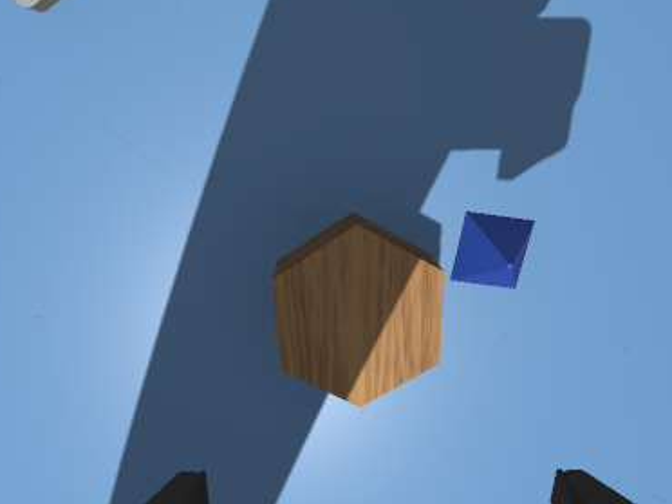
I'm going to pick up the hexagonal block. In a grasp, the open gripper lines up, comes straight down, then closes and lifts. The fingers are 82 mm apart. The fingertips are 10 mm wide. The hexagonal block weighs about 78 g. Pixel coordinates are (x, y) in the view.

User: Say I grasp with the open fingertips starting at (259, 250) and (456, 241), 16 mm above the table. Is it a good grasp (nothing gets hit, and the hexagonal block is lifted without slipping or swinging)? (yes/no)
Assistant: no
